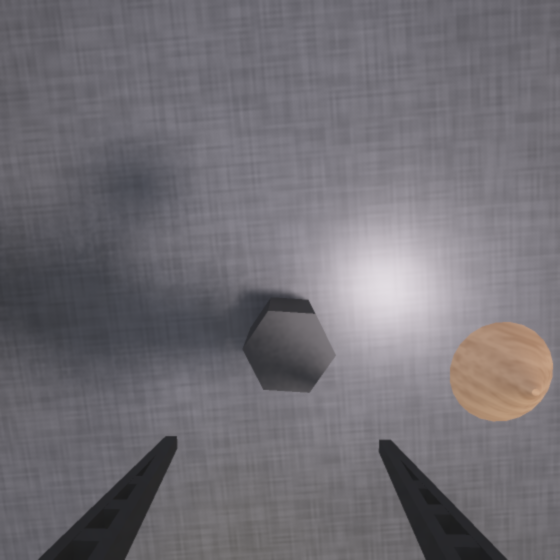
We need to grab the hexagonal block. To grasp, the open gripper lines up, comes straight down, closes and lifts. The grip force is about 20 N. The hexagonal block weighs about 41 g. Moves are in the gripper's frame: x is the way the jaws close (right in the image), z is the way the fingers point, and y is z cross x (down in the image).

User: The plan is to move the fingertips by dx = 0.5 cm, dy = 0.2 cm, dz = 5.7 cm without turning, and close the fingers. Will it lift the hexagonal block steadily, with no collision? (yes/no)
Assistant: no

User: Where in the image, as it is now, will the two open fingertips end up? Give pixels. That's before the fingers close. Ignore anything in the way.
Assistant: (220, 379) and (354, 381)

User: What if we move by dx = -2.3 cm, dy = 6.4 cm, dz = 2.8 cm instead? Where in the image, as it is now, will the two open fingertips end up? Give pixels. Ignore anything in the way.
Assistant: (148, 537) and (302, 539)
